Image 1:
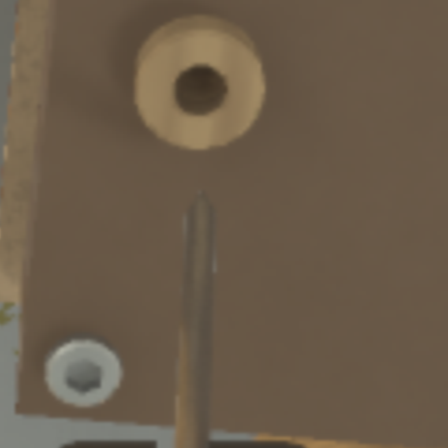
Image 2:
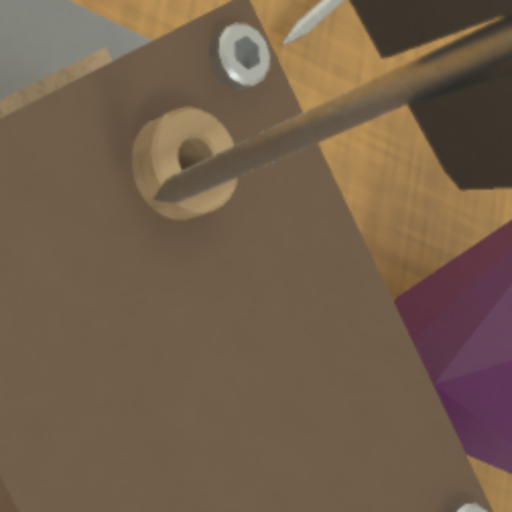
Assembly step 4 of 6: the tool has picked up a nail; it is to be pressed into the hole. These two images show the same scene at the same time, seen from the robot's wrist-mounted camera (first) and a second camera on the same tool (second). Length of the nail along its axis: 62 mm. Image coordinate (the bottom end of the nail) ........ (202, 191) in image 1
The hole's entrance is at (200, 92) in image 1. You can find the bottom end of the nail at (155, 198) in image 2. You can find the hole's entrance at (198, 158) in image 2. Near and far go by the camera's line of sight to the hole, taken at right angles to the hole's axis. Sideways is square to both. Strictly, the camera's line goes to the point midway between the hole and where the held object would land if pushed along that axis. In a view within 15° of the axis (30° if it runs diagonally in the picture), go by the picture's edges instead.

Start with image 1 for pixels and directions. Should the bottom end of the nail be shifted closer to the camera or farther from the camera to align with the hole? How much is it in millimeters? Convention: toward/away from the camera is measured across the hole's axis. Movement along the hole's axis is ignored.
Closer, 8.1 mm

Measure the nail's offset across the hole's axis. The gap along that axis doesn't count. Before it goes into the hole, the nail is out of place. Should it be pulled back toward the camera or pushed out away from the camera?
Pulled back

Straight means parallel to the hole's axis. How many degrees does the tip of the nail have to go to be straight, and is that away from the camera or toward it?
8°, away from the camera

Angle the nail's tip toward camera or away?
away

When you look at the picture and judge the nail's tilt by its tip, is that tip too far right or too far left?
The tip is too far right.

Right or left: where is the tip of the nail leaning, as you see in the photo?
right
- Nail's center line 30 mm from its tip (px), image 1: (193, 419)
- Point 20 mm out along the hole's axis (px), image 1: (212, 194)
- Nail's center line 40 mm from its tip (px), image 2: (453, 62)
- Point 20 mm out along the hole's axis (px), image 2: (353, 95)
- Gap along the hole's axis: 1.5 mm
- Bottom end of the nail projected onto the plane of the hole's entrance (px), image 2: (145, 202)
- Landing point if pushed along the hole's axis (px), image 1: (201, 184)

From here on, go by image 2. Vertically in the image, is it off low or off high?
Low

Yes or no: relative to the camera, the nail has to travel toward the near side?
No

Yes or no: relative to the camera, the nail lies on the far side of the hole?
No

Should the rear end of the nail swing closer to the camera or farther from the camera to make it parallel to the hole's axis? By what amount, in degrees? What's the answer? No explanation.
Farther, 9°

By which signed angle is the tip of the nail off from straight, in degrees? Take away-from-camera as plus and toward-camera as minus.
+9°
